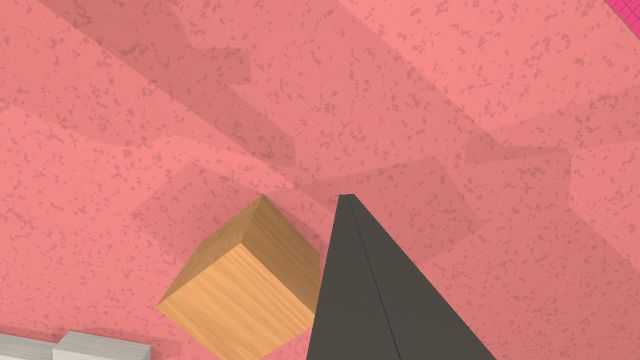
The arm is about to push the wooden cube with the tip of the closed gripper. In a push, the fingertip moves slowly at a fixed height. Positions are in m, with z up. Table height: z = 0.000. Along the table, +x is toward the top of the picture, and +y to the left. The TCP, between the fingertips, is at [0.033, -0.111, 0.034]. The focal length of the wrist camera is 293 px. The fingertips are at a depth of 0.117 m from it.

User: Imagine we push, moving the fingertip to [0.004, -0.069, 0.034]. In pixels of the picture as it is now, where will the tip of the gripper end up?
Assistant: [246, 271]

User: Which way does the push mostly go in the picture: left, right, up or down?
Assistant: left

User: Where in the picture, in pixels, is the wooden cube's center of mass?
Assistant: [251, 276]

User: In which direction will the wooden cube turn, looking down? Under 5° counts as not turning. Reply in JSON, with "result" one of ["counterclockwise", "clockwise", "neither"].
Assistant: {"result": "counterclockwise"}

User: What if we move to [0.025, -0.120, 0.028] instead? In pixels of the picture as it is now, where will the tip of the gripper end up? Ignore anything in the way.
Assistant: [364, 220]
